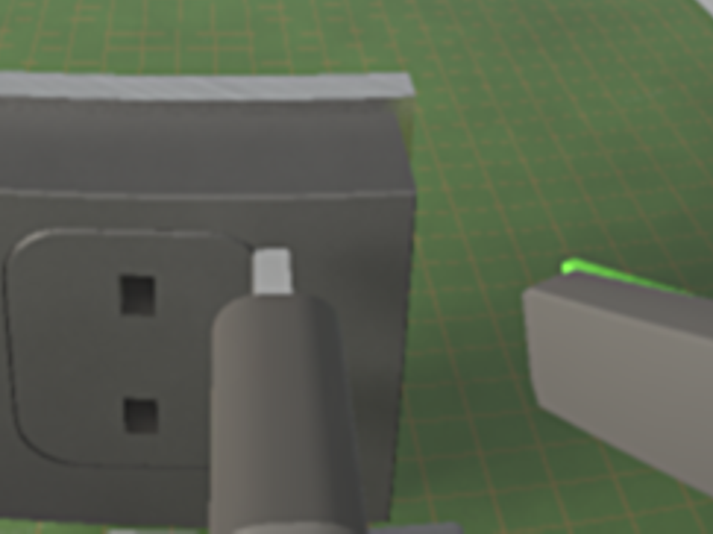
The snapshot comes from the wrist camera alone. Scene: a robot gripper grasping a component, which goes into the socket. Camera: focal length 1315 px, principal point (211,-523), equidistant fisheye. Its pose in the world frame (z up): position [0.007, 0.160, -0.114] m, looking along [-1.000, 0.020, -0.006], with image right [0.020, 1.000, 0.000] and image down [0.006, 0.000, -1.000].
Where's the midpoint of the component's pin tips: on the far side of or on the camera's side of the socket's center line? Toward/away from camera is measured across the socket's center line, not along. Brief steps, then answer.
Tip at (269,335), socket at (138,358)
Gap along the axis ≈ 7.4 mm
Pushed straight in, it lands at (267,302)
Its miss has a component of 57.6 px towards the camera
Scale that way ≈ 5.66 px/mm
Offset = 57.6 / 5.66 = 10.2 mm
So: camera's side
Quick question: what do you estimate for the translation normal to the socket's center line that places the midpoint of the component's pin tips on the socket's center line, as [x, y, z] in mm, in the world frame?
[-0.4, -16.8, -9.9]
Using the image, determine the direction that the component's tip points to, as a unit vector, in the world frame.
[-1.00, 0.03, 0.01]
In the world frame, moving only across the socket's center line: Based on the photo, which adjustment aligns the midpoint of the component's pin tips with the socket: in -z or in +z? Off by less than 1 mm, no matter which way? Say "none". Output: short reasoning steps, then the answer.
Move right ≈ -16.6 mm, along [0.02, 1.00, -0.01]
Move away from the camera ≈ 10.2 mm, along [0.00, -0.01, -1.00]
z: -16.6 × -0.01 + 10.2 × -1.0 = -10.0 mm
So: -z
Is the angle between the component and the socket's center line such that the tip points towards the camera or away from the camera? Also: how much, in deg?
towards, 1°
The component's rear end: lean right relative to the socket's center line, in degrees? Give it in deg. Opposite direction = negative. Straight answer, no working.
0
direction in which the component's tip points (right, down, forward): [0.01, -0.02, 1.00]
